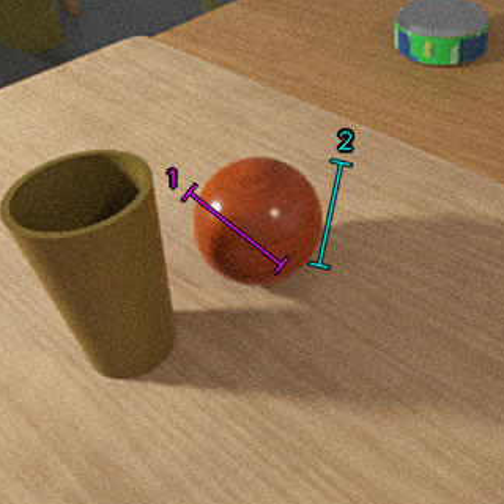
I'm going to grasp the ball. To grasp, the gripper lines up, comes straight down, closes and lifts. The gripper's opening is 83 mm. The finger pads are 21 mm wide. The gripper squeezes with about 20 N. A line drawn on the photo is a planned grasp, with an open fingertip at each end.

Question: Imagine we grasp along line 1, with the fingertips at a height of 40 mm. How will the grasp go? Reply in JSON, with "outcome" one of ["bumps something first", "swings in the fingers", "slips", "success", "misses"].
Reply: {"outcome": "success"}
